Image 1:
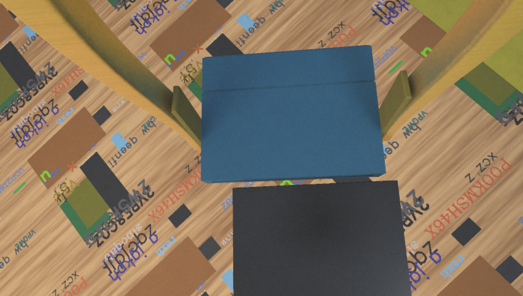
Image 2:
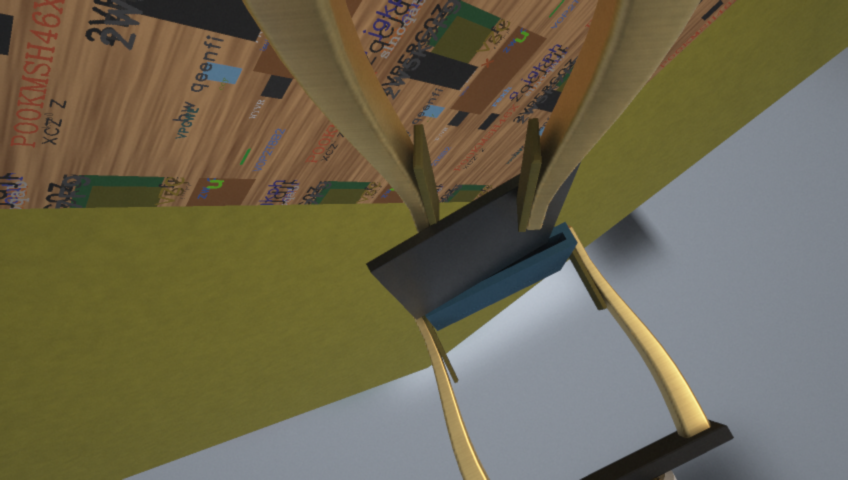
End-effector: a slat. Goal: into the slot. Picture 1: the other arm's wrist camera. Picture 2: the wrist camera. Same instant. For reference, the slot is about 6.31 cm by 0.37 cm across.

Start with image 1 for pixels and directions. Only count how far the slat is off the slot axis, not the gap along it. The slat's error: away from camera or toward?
Toward the camera.
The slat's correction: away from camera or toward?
Away from the camera.
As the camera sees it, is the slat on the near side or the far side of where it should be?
the near side
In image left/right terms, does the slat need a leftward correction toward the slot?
Yes
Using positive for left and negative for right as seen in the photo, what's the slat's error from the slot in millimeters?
-7.8 mm
